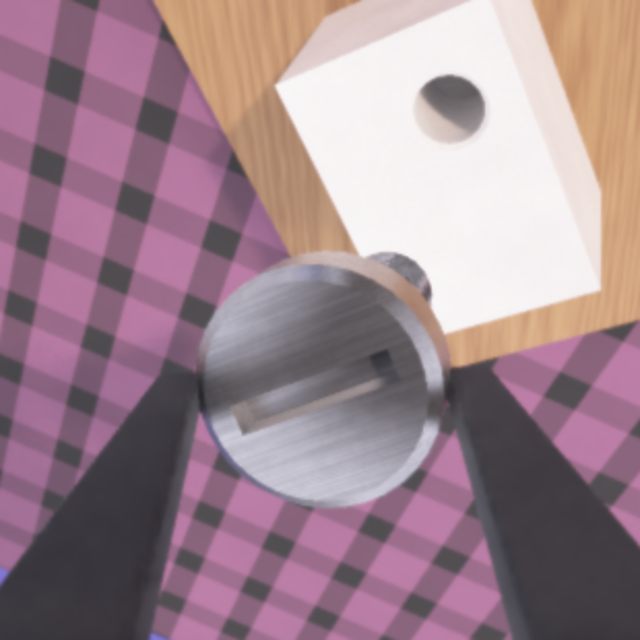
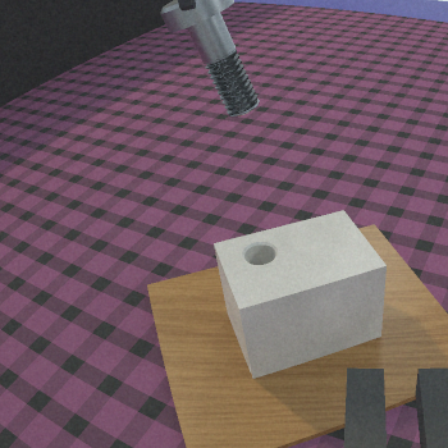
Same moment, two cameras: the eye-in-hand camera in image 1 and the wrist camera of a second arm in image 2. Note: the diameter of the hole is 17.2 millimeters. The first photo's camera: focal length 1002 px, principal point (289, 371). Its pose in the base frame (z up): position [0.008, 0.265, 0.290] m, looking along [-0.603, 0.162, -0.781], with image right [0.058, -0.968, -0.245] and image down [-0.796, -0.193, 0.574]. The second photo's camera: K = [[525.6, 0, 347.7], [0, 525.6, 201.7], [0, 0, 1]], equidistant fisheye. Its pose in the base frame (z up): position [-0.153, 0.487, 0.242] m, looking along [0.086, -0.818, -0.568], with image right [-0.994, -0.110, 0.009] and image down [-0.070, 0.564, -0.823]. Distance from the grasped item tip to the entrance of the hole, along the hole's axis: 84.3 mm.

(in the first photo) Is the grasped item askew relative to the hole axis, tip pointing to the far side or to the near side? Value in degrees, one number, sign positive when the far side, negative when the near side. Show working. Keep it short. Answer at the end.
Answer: Tip at (387, 295)
50 mm back along its center line: (325, 377)
If it were straight, that would be at (324, 490)
The difference has a component of 93.7 px to the near side
At about 5.87 px/mm, that's 93.7 / 5.87 = 16.0 mm
Its rear end leans asin(16.0 / 50) = 19° that way, so its tip points to the far side
So: +19
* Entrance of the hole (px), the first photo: (448, 112)
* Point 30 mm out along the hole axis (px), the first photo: (431, 164)
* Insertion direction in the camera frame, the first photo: [0.25, -0.57, 0.78]
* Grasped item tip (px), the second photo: (244, 108)
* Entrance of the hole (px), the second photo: (259, 253)
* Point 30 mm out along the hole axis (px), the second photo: (254, 207)
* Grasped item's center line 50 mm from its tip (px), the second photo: (198, 8)
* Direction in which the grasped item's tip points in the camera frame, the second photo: [0.32, 0.78, 0.54]
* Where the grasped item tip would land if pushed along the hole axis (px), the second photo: (259, 253)
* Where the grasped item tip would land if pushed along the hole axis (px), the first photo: (447, 111)
